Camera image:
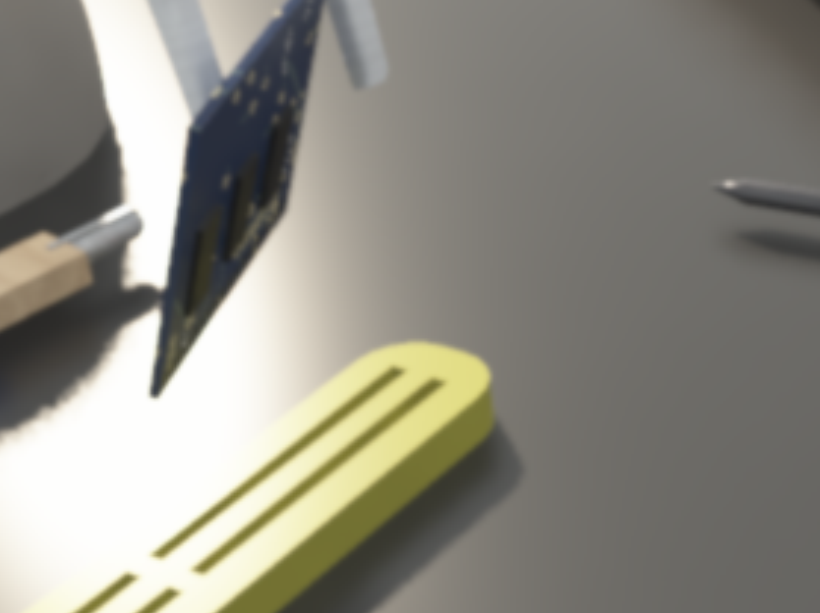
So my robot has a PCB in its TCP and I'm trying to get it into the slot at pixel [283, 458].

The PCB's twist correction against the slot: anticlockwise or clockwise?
The twist correction is clockwise.
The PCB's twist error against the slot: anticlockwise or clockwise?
The twist error is anticlockwise.
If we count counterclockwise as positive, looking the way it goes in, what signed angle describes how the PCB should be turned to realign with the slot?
-22°
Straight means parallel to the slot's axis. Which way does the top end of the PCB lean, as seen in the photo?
Right
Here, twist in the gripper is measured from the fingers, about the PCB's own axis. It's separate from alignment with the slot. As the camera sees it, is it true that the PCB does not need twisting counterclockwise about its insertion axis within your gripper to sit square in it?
Yes
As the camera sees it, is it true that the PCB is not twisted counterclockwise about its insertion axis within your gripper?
No
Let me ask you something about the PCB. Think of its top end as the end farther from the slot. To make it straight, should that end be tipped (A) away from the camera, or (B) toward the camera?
A
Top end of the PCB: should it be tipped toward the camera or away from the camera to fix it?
away
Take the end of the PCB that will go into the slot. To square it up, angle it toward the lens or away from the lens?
Toward the lens
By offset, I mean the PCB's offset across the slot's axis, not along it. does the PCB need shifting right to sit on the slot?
yes
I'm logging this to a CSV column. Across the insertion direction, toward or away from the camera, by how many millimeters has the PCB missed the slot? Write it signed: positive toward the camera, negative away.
-1.4
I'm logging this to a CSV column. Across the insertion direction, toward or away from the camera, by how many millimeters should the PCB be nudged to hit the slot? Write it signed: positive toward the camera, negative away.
1.4
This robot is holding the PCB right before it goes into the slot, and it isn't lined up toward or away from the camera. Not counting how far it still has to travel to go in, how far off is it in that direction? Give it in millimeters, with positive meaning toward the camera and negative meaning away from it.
-1.4 mm
